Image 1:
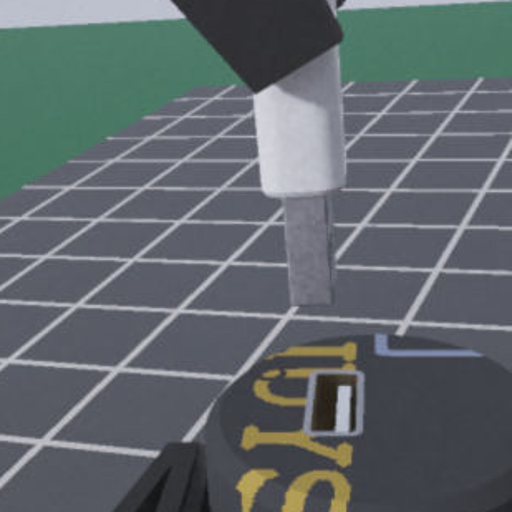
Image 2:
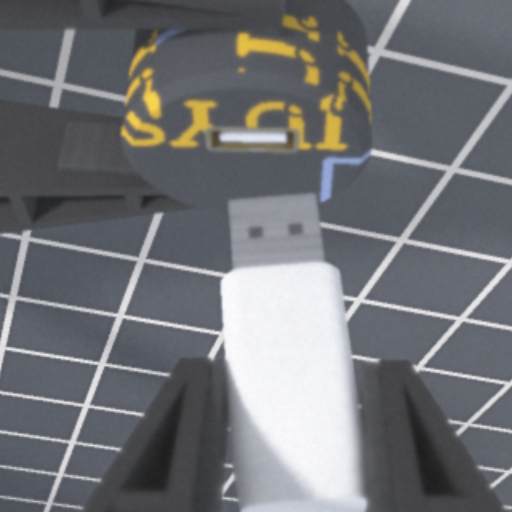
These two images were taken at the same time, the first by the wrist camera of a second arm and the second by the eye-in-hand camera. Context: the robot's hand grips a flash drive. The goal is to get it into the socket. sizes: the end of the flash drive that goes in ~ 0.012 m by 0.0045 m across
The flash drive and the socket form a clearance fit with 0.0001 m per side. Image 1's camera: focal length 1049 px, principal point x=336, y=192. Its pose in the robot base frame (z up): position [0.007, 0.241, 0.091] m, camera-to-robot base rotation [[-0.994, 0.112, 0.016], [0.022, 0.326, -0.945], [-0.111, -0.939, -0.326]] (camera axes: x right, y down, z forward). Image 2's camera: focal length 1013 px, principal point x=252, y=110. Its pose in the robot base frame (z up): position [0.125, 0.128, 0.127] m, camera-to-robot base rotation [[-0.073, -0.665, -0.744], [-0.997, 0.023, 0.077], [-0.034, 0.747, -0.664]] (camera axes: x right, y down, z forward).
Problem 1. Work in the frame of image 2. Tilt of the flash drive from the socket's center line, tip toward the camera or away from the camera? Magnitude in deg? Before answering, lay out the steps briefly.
Tip at x=272, y=204
30 mm back along its center line: x=293, y=413
If it were straight, that would be at x=266, y=419
The difference has a component of 5.6 px toward the camera
At about 2.89 px/mm, that's 5.6 / 2.89 = 1.9 mm
Its back end leans asin(1.9 / 30) = 4° that way, so its tip points away from the camera
Final answer: away, 4°
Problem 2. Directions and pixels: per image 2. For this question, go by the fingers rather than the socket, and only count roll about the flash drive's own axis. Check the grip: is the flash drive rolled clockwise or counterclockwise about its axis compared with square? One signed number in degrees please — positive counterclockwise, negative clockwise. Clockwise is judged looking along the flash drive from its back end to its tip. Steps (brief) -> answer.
Across its tip, its midline runs from x=228, y=208 to x=315, y=201
Square in the fingers, that would run from x=228, y=208 to x=315, y=201
So it's rolled about 0°
Final answer: 0
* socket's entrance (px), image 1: x=335, y=401
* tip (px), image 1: x=315, y=288
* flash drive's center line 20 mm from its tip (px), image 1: x=300, y=106
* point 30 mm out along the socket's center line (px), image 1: x=330, y=139
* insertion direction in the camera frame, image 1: [0.01, 0.94, 0.33]
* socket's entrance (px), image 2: x=252, y=139
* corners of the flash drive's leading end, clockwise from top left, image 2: x=228, y=198, x=316, y=191, x=315, y=210, x=229, y=217
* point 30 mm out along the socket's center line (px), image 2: x=244, y=331
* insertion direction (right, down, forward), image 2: [0.03, -0.81, 0.59]
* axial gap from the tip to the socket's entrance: 12.2 mm
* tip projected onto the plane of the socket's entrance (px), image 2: x=274, y=131
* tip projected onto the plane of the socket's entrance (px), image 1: x=317, y=386
